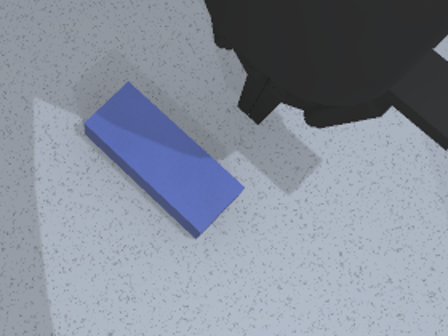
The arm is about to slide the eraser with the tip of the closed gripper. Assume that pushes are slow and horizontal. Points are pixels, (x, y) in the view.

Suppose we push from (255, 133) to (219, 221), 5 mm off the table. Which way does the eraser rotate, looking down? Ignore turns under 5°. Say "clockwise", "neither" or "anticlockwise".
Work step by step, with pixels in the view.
In the view, it goes mostly down.
The center of mass is at (162, 160).
The push's line passes right of the center of mass.
Pushing down, right of the center of mass, turns it clockwise.
Answer: clockwise
